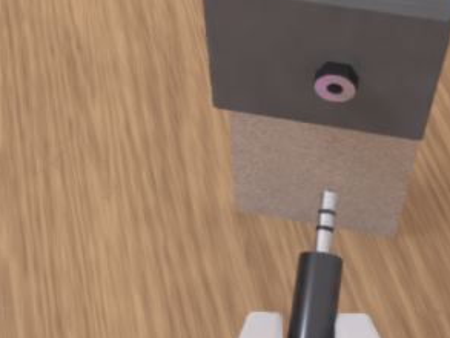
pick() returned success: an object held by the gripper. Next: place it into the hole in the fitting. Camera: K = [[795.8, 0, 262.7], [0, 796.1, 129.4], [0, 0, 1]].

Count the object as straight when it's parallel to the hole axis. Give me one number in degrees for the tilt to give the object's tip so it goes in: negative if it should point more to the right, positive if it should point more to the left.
-3°

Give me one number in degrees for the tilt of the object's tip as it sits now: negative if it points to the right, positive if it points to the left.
+3°

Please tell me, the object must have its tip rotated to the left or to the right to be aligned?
To the right.

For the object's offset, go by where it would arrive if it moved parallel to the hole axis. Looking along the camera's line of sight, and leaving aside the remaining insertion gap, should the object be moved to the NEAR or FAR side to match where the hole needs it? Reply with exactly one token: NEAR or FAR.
NEAR

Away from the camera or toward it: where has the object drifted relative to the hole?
Away from it

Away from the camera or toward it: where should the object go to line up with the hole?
Toward it

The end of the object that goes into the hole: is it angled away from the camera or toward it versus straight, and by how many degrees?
Toward the camera, 9°

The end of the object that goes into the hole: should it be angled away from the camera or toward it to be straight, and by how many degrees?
Away from the camera, 9°

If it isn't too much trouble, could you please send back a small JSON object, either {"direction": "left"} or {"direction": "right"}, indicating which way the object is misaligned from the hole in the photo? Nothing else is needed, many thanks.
{"direction": "right"}

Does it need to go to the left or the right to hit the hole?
left

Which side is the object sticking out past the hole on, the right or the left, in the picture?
right
